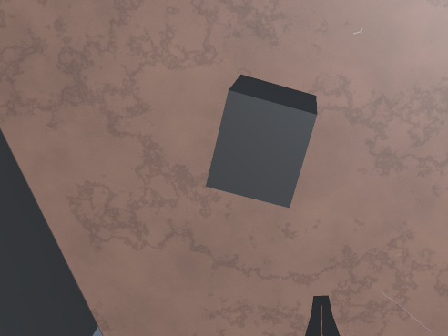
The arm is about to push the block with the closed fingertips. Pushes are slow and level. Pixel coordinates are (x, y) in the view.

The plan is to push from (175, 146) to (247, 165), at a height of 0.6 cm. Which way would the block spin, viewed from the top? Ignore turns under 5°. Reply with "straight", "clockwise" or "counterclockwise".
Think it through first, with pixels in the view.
In the view, it goes mostly right.
The center of mass is at (264, 138). Projected to the push's height, it's at (266, 129).
The push's line passes below the center of mass.
Pushing right, below the center of mass, turns it counterclockwise.
Answer: counterclockwise
